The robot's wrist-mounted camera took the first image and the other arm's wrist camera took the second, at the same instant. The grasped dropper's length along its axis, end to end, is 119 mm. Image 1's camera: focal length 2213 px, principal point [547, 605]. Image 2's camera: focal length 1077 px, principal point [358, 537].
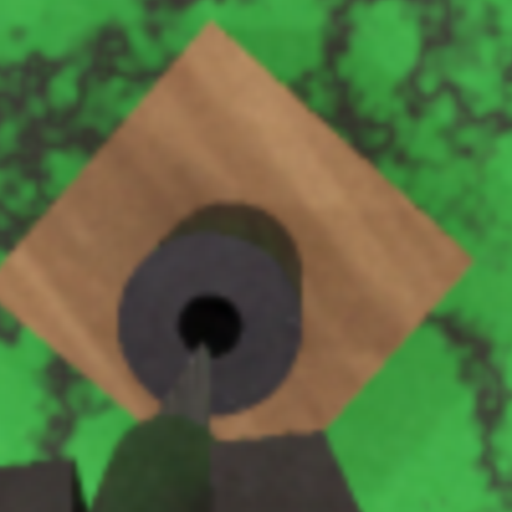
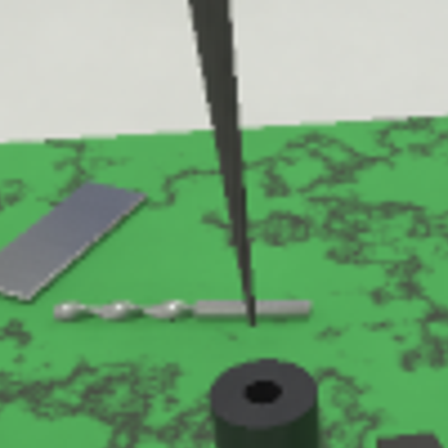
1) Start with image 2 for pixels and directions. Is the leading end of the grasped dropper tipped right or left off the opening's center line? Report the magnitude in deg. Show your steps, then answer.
Leading end at [253, 325]
30 mm back along its center line: [224, 113]
If it were straight, that would be at [230, 116]
The difference has a component of 5.5 px left
At about 8.39 px/mm, that's 5.5 / 8.39 = 0.7 mm
Its rear end leans asin(0.7 / 30) = 1° that way, so its leading end points right
Final answer: right, 1°
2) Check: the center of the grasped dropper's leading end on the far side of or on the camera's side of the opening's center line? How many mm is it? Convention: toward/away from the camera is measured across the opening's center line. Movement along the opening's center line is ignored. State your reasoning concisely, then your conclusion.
Leading end at [253, 325], opening at [262, 392]
Gap along the axis ≈ 11.0 mm
Pushed straight in, it lands at [259, 388]
Its miss has a component of 4.1 px away from the camera
Scale that way ≈ 4.25 px/mm
Offset = 4.1 / 4.25 = 1.0 mm
Final answer: far side, 1.0 mm
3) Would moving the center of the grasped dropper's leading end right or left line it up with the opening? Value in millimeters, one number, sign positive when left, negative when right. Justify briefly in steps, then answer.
Leading end at [253, 325], opening at [262, 392]
Gap along the axis ≈ 11.0 mm
Pushed straight in, it lands at [259, 388]
Its miss has a component of 2.7 px left
Scale that way ≈ 6.85 px/mm
Offset = 2.7 / 6.85 = 0.4 mm
Final answer: -0.4
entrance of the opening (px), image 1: [210, 326]
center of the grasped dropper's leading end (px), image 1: [202, 352]
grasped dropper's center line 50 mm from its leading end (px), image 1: [168, 476]
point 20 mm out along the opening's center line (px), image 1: [199, 352]
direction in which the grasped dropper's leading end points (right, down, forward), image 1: [-0.11, -0.26, 0.96]
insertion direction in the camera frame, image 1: [-0.11, -0.22, 0.97]
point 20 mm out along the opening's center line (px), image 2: [250, 273]
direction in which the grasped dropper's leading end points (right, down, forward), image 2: [0.05, 0.71, 0.70]
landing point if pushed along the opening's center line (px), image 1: [208, 337]
